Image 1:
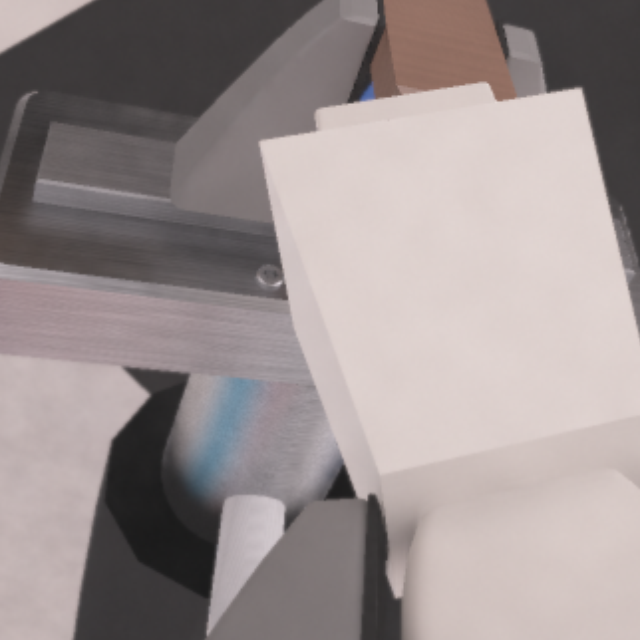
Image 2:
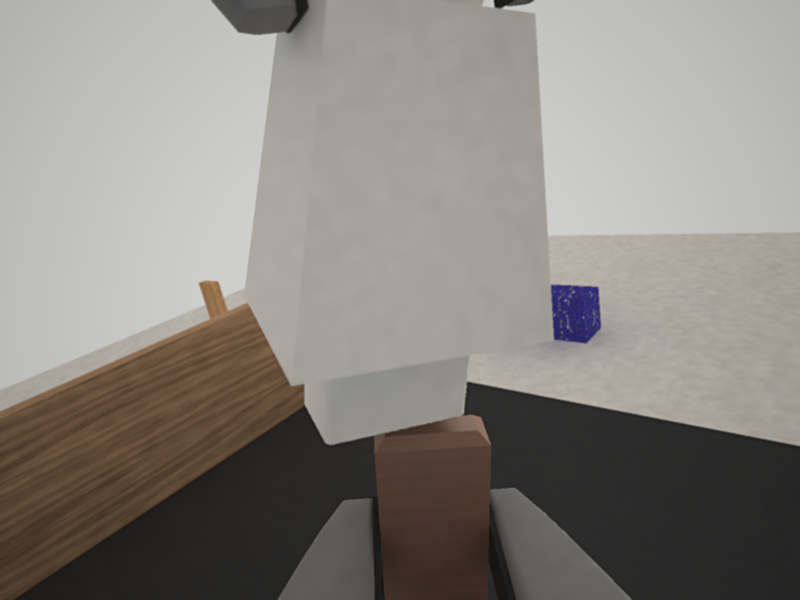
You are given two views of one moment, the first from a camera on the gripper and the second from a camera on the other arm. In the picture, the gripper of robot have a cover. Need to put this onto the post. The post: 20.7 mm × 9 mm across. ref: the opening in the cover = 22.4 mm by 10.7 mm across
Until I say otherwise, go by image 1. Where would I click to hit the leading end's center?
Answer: (405, 131)

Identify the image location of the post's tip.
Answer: (452, 128)

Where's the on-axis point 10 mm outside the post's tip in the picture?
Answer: (462, 169)

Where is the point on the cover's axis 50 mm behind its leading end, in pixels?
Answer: (488, 402)

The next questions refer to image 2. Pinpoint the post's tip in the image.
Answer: (430, 425)

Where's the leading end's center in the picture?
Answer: (383, 409)

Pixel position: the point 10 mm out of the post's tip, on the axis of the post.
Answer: (428, 377)

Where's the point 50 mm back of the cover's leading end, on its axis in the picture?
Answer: (395, 116)

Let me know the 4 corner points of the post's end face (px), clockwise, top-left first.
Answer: (384, 420), (472, 414), (477, 430), (384, 436)

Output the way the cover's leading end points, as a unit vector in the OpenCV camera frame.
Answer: [-0.04, 0.93, 0.36]

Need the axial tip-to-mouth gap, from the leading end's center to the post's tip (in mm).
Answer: 4 mm

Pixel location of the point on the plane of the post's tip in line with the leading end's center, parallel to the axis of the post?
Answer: (384, 427)

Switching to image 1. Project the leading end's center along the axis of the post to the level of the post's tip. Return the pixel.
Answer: (403, 116)

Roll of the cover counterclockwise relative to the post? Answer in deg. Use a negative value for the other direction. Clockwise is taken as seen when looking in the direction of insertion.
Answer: +21.4

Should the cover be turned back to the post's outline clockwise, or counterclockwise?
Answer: clockwise

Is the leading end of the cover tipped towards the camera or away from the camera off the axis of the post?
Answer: Towards

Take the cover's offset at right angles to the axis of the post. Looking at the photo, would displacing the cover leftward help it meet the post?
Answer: No

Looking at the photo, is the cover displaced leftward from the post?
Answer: Yes

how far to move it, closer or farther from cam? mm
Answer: farther, 4 mm

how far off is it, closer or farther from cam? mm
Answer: closer, 4 mm

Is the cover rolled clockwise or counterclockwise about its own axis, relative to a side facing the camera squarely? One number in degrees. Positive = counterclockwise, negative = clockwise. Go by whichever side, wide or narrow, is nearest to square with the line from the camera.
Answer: -9.7

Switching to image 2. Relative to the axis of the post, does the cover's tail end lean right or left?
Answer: Right
